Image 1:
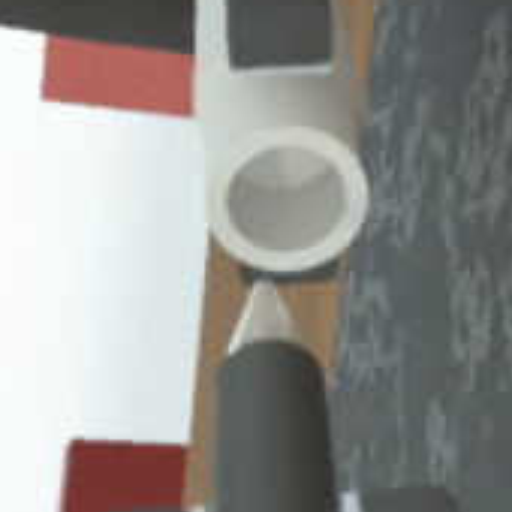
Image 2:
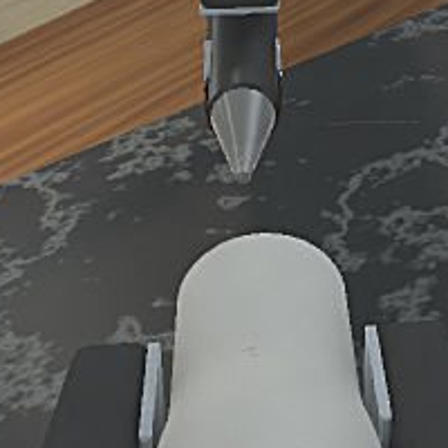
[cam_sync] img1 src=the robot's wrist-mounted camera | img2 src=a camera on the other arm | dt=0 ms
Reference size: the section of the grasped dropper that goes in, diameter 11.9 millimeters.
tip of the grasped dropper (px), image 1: [264, 286]
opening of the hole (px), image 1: [286, 199]
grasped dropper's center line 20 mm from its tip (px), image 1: [268, 376]
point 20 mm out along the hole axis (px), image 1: [293, 268]
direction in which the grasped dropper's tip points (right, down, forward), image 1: [-0.12, -0.38, 0.92]
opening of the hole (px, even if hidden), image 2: [262, 304]
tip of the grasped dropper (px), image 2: [242, 177]
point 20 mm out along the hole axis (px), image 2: [259, 226]
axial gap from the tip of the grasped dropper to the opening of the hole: 28.2 mm
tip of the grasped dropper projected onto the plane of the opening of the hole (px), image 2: [244, 282]
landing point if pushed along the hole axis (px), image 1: [258, 186]
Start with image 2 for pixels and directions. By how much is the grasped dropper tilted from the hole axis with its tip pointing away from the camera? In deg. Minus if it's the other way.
0
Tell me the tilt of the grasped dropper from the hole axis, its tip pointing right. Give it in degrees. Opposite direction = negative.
-1
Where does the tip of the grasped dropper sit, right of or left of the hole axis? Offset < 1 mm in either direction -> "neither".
left
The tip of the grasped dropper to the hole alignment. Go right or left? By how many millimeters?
2.5 mm right
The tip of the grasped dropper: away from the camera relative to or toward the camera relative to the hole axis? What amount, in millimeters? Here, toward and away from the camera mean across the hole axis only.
4.1 mm toward
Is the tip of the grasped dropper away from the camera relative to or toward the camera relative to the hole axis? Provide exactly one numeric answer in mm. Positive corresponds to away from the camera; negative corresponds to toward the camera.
-4.1
